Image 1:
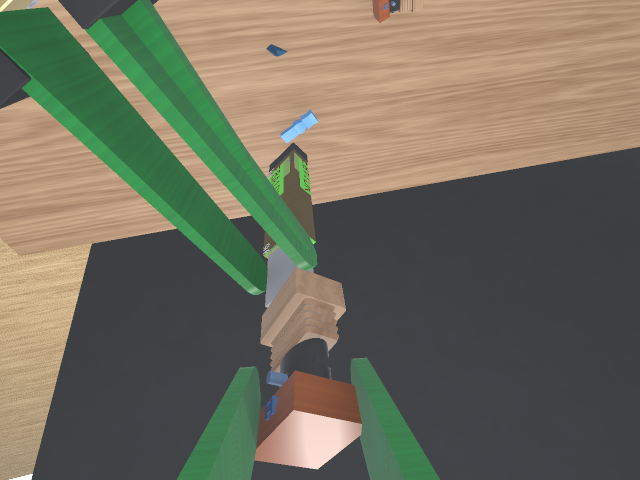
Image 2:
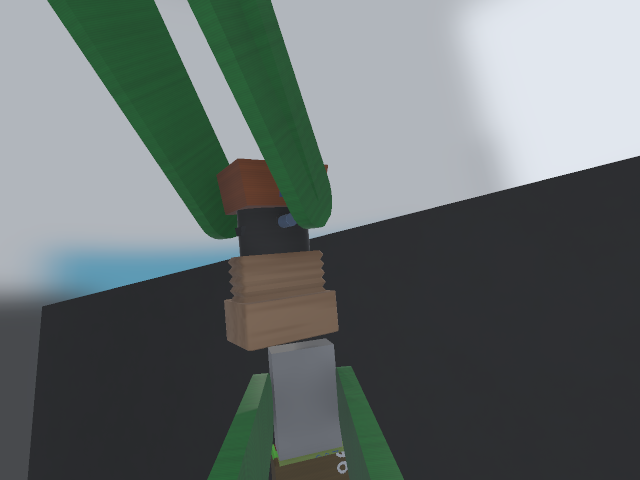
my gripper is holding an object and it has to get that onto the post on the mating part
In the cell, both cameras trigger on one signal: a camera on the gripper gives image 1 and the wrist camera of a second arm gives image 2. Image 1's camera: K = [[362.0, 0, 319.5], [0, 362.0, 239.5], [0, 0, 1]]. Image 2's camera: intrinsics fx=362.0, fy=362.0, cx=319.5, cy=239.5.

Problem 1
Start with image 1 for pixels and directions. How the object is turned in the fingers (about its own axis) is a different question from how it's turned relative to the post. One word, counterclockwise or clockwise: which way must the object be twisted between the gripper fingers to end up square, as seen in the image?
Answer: counterclockwise
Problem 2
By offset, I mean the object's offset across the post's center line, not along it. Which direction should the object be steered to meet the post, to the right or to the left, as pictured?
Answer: It should be steered to the left.
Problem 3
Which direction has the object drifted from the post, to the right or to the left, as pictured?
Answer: It has drifted to the right.
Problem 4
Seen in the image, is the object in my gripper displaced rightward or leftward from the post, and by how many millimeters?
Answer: Rightward, 4.5 mm
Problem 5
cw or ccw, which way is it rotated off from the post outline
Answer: ccw
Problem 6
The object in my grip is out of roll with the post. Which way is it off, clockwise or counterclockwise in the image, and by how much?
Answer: Counterclockwise, by 17°.
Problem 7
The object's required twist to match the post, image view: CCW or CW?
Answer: CW
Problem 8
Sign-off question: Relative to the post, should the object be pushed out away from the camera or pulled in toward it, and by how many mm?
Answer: Out away from the camera, 2.9 mm
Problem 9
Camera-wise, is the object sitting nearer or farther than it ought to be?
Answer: nearer
